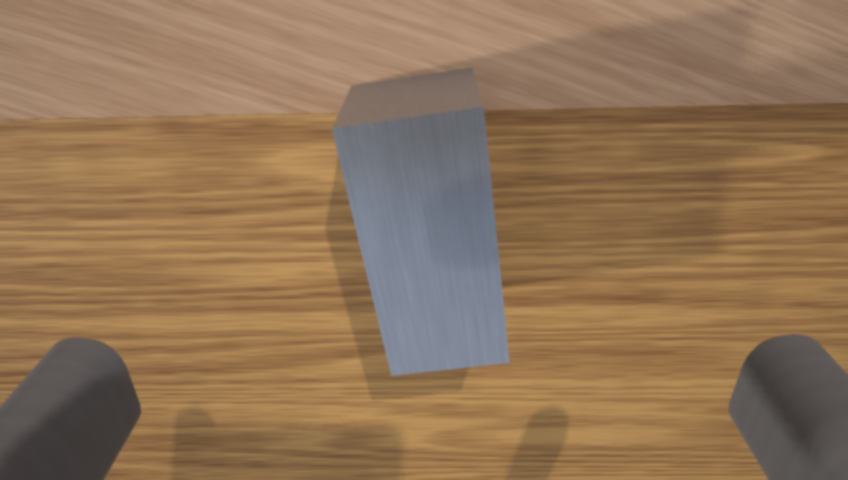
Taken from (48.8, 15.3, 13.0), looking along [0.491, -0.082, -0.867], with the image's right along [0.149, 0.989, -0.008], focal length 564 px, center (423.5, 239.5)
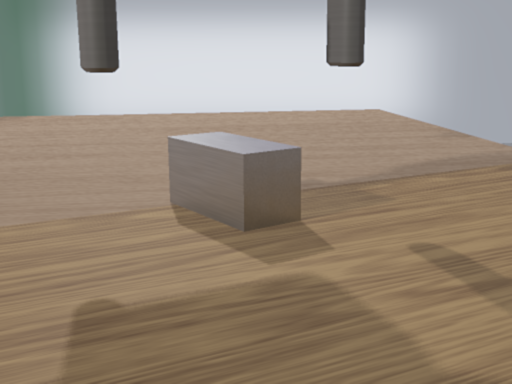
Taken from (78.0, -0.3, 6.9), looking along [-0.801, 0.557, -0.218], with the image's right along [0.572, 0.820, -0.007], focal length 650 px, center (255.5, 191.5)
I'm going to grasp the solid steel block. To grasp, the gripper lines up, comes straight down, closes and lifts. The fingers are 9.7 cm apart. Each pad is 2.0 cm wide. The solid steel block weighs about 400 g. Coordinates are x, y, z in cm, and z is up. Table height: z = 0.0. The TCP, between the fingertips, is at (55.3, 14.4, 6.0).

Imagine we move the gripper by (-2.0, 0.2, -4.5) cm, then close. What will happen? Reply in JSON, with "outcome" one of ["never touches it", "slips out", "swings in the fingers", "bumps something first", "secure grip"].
{"outcome": "secure grip"}
